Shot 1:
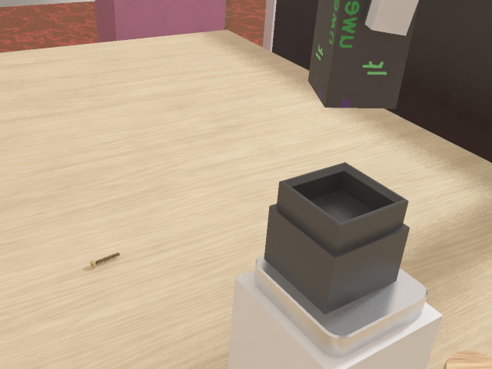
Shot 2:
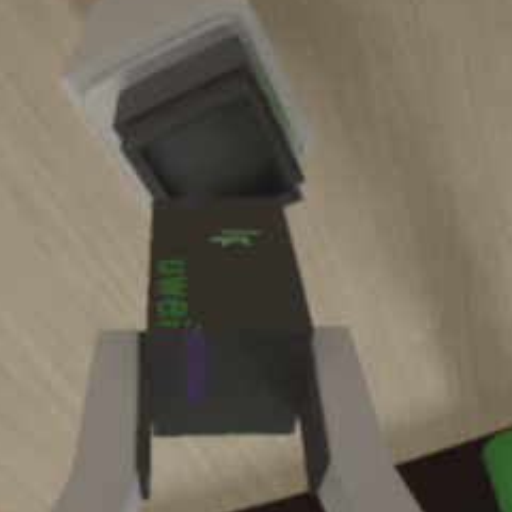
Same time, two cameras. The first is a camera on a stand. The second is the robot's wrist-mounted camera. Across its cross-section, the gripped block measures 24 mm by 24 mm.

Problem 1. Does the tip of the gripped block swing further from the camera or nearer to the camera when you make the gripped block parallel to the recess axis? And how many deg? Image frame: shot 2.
0°

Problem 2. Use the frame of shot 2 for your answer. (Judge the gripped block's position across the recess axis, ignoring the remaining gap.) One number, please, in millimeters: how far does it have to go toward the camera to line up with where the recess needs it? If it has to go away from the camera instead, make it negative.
-4.6 mm

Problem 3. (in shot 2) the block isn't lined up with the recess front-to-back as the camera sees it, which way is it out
forward, toward the camera

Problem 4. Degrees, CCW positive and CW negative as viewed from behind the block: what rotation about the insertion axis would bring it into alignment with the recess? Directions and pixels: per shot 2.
27°

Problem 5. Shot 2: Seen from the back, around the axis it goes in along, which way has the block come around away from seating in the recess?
Clockwise

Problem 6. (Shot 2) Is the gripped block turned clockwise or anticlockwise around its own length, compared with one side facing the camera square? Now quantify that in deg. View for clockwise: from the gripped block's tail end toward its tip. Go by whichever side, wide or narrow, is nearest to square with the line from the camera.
Clockwise, 5°
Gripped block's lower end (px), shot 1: (349, 94)
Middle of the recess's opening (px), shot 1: (343, 190)
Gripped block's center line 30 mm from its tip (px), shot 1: (365, 4)
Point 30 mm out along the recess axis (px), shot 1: (355, 117)
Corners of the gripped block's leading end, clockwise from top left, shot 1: (307, 81), (372, 82), (395, 108), (324, 107)
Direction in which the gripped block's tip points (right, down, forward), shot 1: [-0.07, 0.86, 0.51]
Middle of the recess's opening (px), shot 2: (215, 174)
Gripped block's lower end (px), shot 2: (215, 249)
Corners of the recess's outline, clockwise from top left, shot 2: (137, 154), (242, 104), (288, 195), (190, 237)
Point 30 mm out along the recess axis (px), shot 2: (223, 241)
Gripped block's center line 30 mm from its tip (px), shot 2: (224, 357)
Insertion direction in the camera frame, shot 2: [0.00, -0.71, 0.71]
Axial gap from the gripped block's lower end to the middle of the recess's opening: 39.6 mm
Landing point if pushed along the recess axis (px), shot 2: (206, 159)
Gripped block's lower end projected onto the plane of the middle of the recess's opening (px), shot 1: (333, 193)

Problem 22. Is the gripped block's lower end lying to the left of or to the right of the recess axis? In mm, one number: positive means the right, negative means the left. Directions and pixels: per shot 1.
-3.3
